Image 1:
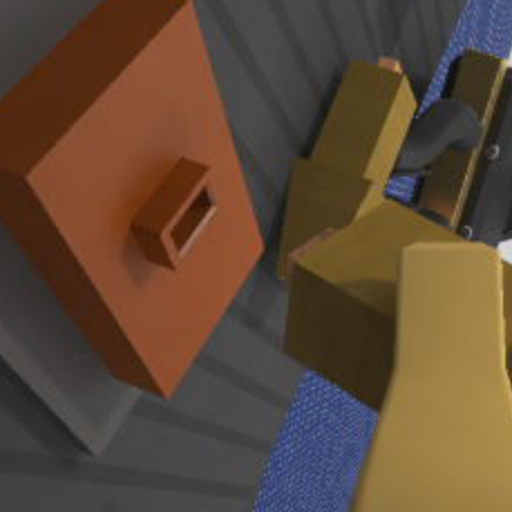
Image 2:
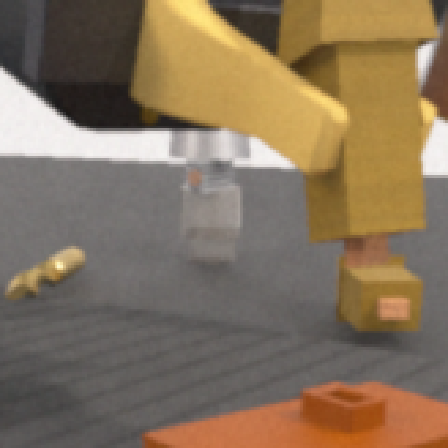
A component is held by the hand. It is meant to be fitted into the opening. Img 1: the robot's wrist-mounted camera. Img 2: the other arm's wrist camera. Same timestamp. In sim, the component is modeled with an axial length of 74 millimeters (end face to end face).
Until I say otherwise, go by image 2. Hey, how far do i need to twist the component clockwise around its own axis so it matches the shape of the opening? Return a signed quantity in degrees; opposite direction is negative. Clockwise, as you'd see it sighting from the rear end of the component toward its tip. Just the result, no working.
-22
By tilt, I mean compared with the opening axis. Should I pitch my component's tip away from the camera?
Yes.
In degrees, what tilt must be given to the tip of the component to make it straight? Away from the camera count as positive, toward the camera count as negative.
+9°
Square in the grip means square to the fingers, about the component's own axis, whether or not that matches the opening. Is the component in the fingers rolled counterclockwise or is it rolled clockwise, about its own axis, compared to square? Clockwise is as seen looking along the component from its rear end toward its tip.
Clockwise
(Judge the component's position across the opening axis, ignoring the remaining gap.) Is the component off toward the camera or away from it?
away
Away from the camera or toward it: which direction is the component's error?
Away from the camera.
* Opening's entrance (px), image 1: (194, 219)
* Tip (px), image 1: (307, 254)
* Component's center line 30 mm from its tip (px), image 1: (469, 349)
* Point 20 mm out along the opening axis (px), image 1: (296, 254)
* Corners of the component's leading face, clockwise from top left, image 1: (287, 254), (329, 228), (325, 254), (284, 282)
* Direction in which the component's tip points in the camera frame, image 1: [-0.84, -0.44, 0.33]
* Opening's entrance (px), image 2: (344, 394)
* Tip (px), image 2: (367, 265)
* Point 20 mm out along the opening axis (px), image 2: (349, 301)
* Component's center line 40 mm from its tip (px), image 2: (354, 58)
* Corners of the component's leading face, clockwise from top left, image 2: (347, 268), (365, 265), (388, 263), (369, 265)
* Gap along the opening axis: 25.7 mm
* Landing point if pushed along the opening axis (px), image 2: (359, 383)
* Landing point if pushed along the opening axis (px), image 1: (165, 205)
